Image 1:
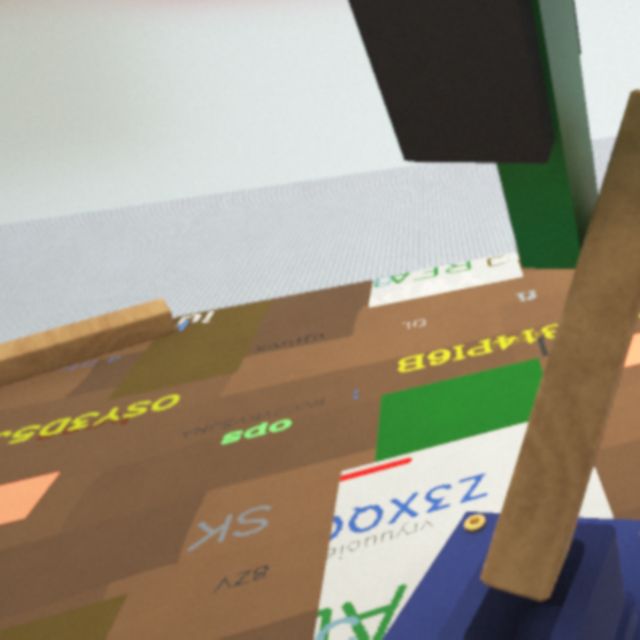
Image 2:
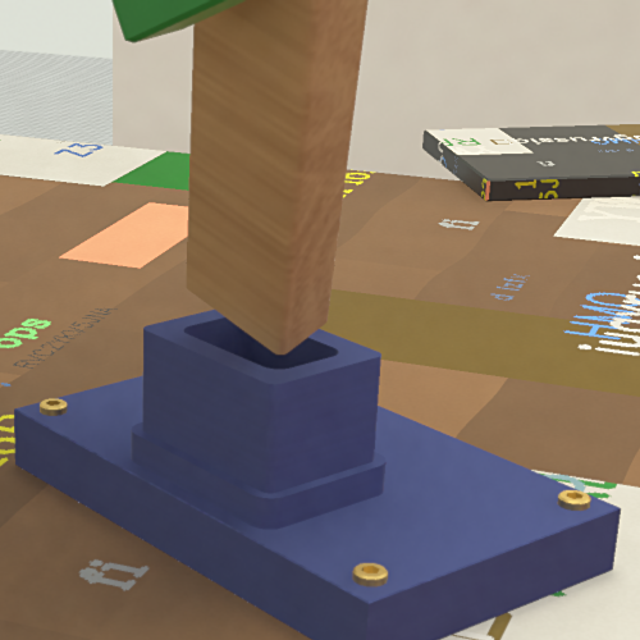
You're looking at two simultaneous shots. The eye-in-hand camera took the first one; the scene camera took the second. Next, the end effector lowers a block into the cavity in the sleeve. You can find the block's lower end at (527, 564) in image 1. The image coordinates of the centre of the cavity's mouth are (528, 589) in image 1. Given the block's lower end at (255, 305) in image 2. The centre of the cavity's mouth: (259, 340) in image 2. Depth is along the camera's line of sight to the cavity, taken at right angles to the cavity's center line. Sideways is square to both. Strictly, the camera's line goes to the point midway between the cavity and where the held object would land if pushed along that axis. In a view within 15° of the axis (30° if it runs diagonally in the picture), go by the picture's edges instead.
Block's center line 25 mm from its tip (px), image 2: (264, 196)
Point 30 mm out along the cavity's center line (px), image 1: (503, 454)
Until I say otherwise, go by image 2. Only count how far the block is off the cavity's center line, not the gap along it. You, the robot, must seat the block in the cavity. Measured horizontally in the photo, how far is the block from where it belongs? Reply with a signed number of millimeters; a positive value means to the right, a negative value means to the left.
-0.9 mm
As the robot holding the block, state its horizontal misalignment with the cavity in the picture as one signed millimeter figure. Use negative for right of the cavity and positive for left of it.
+0.9 mm
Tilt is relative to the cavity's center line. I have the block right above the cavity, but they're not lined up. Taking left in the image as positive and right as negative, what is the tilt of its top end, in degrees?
-2°
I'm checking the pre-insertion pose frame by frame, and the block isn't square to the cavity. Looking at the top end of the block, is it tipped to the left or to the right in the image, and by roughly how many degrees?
To the right, about 2°
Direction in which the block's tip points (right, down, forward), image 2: [0.03, 0.60, 0.80]
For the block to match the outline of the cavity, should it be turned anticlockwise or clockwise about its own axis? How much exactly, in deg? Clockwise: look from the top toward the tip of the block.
7 deg clockwise
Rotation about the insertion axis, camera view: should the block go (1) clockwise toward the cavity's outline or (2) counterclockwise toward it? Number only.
1
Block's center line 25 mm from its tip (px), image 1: (567, 432)
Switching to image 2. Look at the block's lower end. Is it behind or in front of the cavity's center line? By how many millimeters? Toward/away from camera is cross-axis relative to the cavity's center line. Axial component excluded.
0.3 mm in front
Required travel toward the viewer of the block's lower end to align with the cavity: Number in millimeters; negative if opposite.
-0.3
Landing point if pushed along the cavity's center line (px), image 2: (254, 341)
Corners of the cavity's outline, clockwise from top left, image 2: (176, 329), (245, 312), (346, 352), (275, 372)
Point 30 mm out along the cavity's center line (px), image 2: (266, 166)
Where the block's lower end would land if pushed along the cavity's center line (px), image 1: (532, 591)
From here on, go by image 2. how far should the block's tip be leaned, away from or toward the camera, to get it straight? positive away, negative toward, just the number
-29°
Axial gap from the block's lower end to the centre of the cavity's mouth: 6.4 mm
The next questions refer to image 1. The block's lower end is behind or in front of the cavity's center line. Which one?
In front
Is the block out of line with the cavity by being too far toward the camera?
Yes
